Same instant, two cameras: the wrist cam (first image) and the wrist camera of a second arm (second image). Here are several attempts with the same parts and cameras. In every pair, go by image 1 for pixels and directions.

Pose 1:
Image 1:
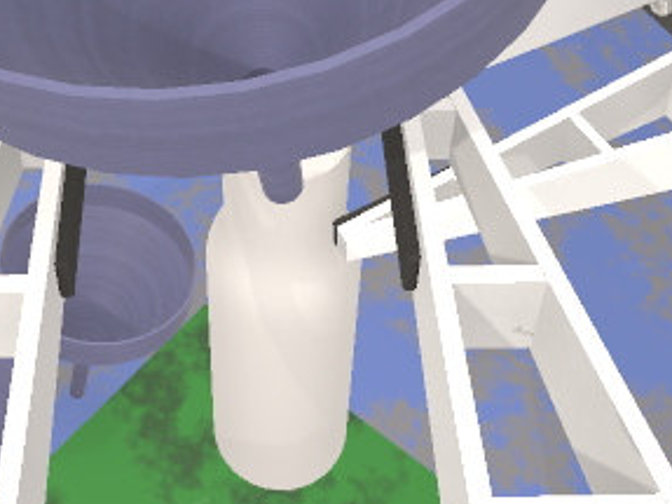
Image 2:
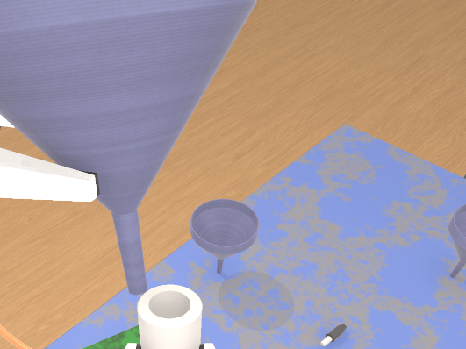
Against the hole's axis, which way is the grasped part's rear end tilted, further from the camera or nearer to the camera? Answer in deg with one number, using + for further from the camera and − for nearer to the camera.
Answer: -10.0

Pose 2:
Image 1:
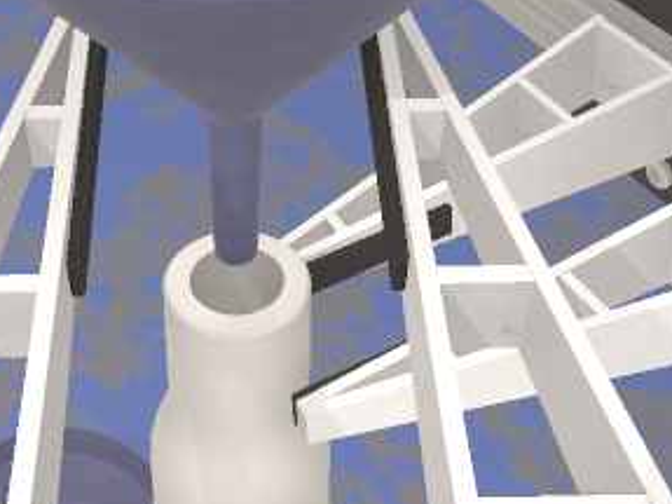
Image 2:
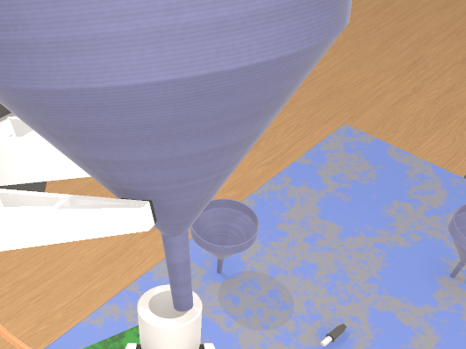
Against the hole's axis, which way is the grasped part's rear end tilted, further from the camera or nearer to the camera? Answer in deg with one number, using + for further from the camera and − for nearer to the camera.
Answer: -5.9

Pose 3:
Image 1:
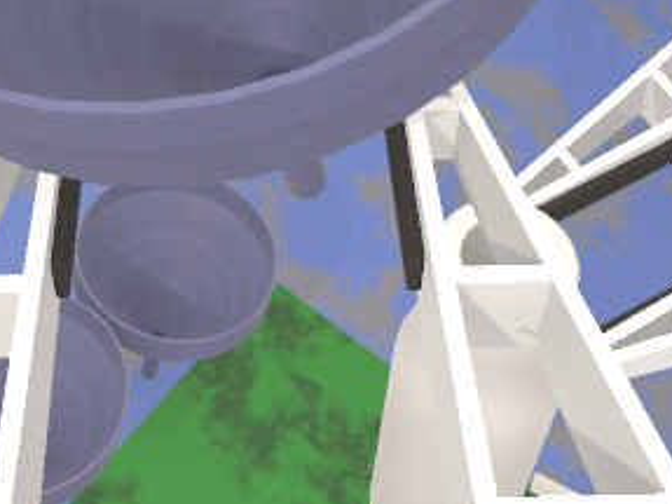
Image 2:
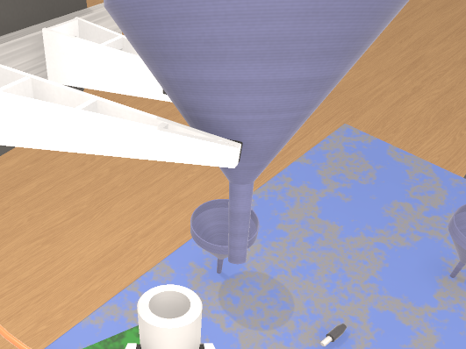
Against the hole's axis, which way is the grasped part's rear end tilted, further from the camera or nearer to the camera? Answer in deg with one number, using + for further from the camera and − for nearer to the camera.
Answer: -8.1
